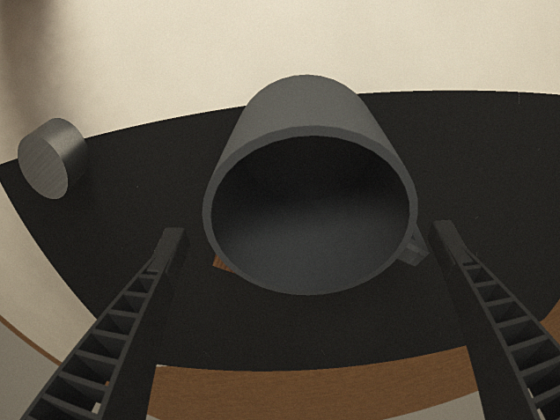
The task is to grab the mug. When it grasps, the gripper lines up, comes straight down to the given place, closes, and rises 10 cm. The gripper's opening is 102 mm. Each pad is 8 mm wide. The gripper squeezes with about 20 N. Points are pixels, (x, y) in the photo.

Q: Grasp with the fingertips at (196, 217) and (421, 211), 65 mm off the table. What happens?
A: It's held firmly, and lifts cleanly.
